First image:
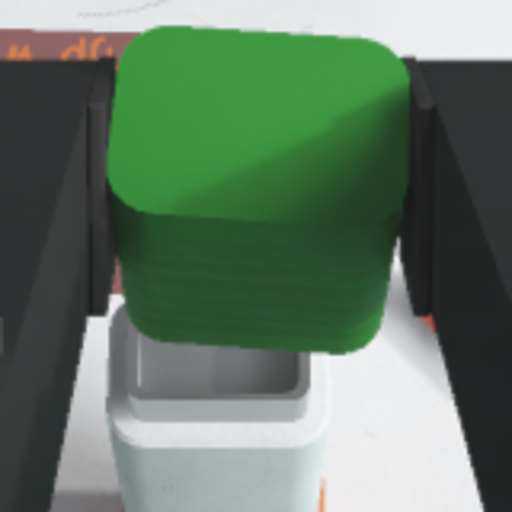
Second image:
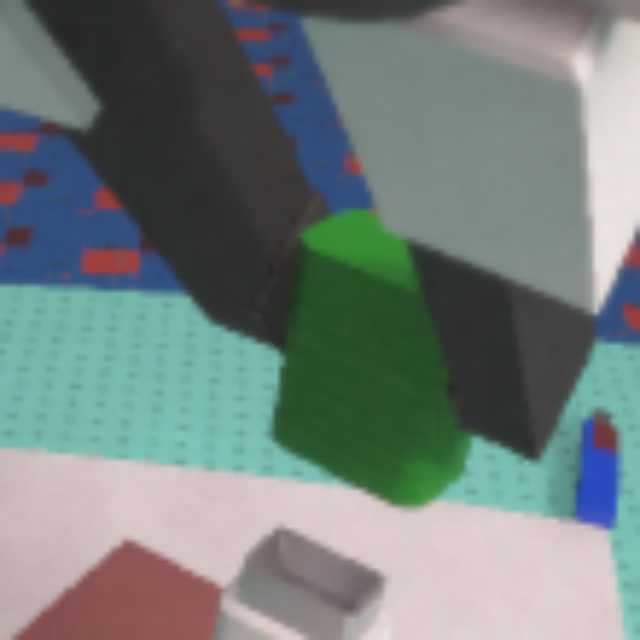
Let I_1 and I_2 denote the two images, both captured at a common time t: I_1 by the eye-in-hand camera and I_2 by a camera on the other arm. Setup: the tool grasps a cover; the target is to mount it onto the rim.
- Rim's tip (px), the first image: [218, 343]
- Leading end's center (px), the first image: [256, 261]
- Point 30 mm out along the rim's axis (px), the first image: [215, 245]
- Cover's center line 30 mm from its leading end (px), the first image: [259, 140]
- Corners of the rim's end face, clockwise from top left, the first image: [129, 288], [308, 288], [310, 400], [125, 400]
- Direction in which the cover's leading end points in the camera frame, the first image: [0.00, 0.58, 0.82]
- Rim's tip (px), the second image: [315, 570]
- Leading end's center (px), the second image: [367, 451]
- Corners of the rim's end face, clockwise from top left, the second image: [238, 562], [279, 524], [391, 578], [354, 620]
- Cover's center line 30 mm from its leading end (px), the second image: [404, 278]
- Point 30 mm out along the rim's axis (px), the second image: [347, 419]
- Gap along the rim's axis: 26.4 mm
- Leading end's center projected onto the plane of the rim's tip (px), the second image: [337, 583]
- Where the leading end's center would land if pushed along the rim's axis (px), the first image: [254, 346]
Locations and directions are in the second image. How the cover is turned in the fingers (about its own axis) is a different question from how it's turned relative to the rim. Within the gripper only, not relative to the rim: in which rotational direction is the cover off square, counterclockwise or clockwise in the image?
Clockwise
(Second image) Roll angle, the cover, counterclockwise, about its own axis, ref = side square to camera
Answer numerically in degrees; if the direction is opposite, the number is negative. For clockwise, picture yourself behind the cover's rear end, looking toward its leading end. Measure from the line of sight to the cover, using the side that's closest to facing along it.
-24
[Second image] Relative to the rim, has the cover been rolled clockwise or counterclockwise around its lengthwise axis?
Clockwise
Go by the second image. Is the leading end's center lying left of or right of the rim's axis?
Right
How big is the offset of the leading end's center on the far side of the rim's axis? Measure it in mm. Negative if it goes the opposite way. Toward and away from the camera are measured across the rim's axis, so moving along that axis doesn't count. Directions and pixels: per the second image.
-1.9
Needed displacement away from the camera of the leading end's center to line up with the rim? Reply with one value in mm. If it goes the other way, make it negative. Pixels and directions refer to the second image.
1.9
